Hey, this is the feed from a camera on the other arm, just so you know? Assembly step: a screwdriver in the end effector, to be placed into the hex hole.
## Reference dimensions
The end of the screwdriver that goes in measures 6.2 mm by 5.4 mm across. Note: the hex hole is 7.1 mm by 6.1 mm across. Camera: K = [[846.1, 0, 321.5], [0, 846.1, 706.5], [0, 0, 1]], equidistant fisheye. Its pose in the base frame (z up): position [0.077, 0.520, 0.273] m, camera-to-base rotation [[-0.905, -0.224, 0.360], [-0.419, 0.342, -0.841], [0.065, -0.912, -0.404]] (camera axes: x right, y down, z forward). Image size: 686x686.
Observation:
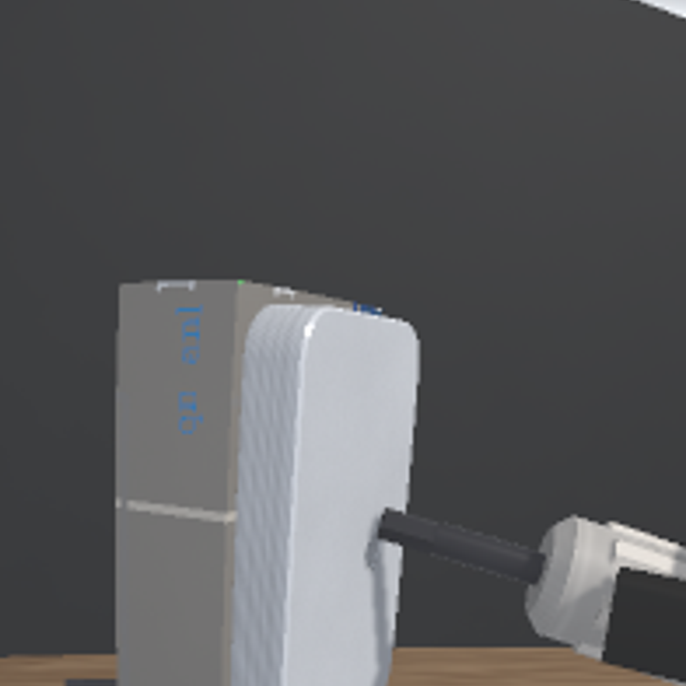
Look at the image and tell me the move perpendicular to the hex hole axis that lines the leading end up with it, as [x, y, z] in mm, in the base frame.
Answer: [0.0, 0.3, -5.6]
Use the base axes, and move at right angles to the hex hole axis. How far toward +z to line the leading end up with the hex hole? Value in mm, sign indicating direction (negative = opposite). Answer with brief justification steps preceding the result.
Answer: Move toward the bottom of the picture ≈ 5.5 mm, along [0.00, 0.22, -0.97]
Move away from the viewer ≈ 0.9 mm, along [0.00, -0.97, -0.22]
z: 5.5 × -0.97 + 0.9 × -0.22 = -5.5 mm
Answer: -5.5
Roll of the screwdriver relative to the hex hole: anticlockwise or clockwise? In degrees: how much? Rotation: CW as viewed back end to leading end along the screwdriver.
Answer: Unclear from this view: probably between 8 deg clockwise and 39 deg anticlockwise. I'd look again from closer, or from another side.
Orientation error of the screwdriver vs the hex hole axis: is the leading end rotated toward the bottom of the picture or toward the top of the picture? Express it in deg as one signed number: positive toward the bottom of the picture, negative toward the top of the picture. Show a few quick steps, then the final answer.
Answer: Leading end at (380, 522)
30 mm back along its center line: (539, 570)
If it were straight, that would be at (544, 551)
The difference has a component of 18.6 px toward the bottom of the picture
At about 5.69 px/mm, that's 18.6 / 5.69 = 3.3 mm
Its back end leans asin(3.3 / 30) = 6° that way, so its leading end points toward the top of the picture
Answer: -6
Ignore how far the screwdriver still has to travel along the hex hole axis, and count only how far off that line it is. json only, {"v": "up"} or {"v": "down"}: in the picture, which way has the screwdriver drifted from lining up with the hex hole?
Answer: {"v": "up"}
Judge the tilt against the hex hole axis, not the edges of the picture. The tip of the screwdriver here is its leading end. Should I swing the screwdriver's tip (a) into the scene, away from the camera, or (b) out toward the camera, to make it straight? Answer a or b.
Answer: a
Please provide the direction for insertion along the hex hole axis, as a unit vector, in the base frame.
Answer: [1.00, 0.00, 0.00]
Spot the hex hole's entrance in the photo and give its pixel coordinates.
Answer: (372, 552)
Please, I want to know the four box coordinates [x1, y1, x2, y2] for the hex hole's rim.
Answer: [365, 534, 378, 569]
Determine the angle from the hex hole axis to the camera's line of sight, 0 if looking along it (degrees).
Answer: 70 deg
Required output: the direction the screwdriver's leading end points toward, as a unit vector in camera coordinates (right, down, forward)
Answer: [-0.96, -0.28, 0.03]
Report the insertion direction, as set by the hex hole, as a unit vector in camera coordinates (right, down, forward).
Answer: [-0.91, -0.22, 0.36]
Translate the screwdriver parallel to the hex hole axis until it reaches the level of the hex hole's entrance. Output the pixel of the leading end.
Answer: (375, 521)
